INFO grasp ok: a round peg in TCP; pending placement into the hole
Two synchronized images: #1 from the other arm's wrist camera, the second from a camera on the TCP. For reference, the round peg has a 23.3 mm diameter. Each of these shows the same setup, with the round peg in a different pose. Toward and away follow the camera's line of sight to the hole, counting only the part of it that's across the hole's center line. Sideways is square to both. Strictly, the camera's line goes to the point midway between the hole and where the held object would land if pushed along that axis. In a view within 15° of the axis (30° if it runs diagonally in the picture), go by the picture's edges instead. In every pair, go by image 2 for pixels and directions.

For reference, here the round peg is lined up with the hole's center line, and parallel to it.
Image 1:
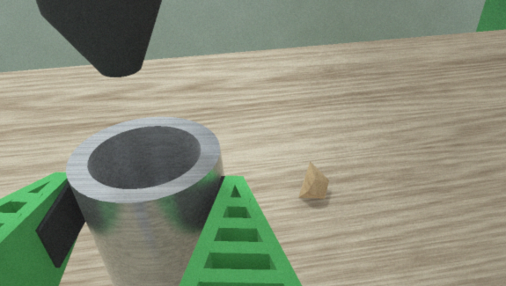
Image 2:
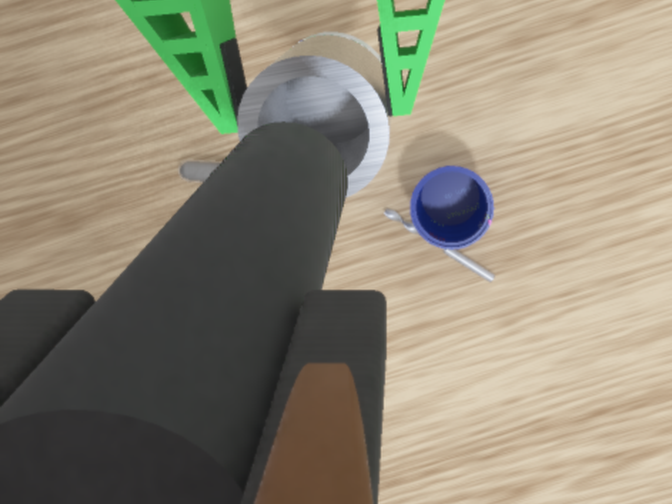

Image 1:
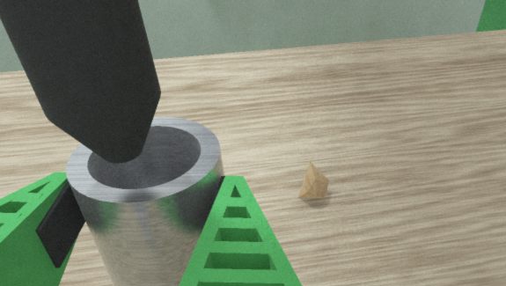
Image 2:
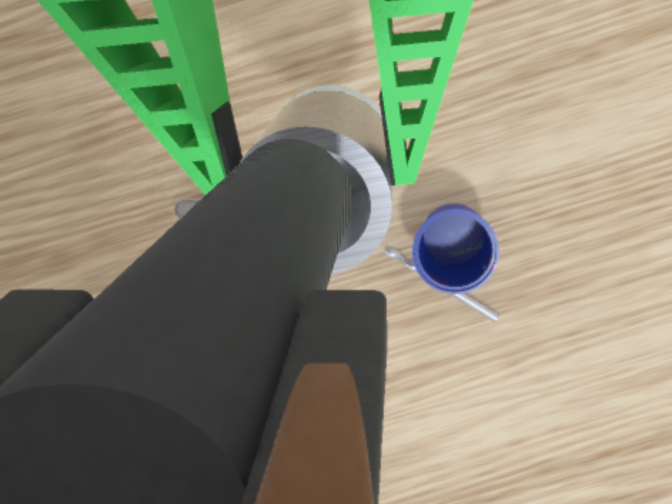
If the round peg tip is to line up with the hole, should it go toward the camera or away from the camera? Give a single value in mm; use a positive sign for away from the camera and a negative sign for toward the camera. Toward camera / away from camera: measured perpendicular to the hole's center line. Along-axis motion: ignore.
8.1
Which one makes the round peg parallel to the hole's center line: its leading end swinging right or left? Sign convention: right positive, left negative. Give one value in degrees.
-2

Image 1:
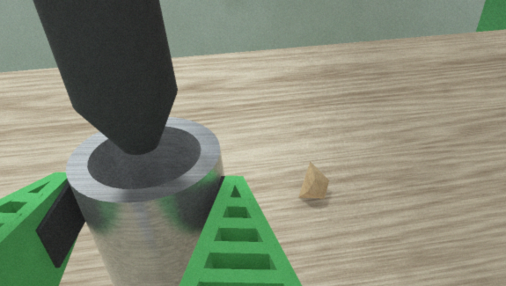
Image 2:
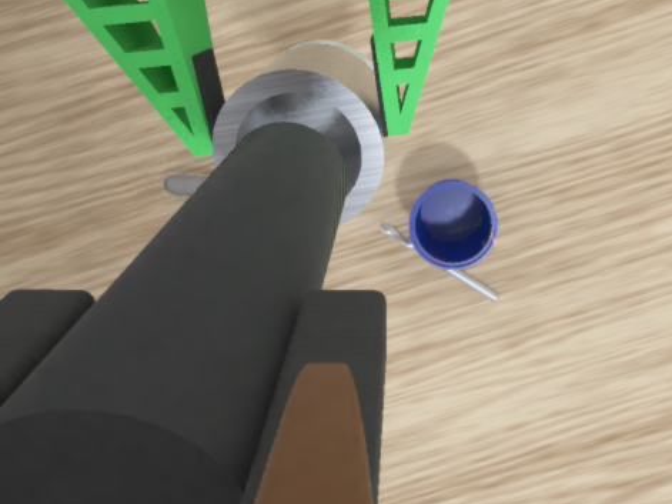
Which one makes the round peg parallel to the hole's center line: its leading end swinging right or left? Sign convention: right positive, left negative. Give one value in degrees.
0

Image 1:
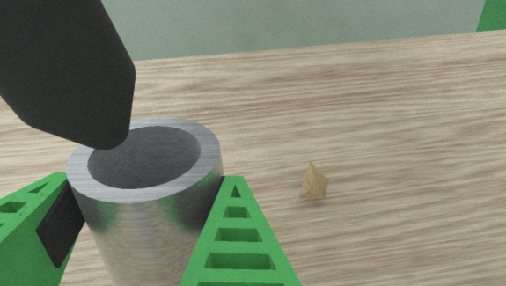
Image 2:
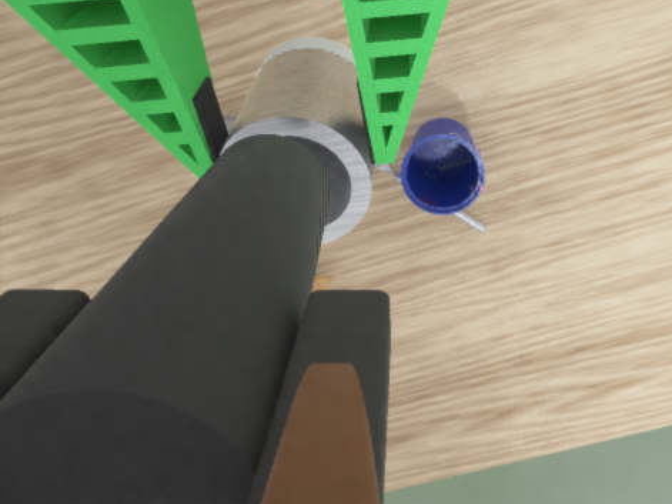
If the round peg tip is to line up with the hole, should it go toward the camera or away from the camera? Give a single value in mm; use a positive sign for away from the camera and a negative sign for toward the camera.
11.3
